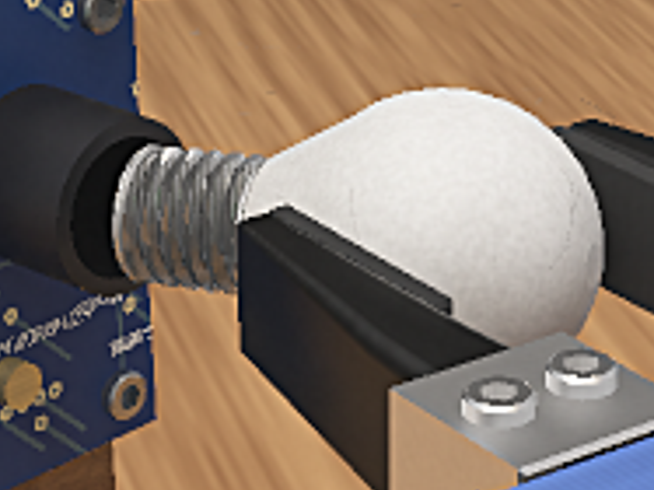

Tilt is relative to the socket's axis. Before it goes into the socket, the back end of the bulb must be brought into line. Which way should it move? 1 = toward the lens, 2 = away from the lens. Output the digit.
1
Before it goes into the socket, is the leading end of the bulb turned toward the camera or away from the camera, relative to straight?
toward
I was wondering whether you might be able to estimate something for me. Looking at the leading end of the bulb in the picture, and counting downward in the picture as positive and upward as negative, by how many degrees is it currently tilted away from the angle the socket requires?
+12°
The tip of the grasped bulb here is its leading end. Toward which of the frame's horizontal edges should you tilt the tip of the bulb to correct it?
Toward the top edge
